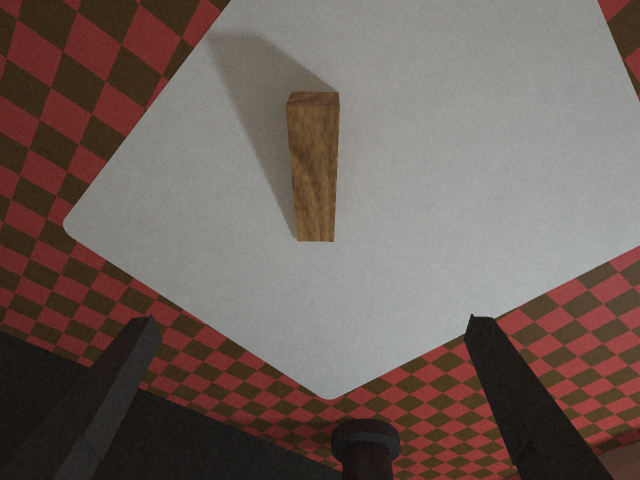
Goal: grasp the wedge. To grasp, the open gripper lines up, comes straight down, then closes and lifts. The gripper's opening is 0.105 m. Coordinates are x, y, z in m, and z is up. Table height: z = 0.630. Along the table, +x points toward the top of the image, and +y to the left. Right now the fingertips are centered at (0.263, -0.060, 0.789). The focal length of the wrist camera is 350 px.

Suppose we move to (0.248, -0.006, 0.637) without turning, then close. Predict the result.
A finger hits the wedge on the way in.

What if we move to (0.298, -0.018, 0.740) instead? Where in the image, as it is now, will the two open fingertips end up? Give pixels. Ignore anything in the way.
(81, 173) and (339, 169)

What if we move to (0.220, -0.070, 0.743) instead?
(232, 317) and (436, 317)

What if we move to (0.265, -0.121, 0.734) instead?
(332, 236) and (562, 234)

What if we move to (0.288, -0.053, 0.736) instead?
(174, 191) and (422, 188)
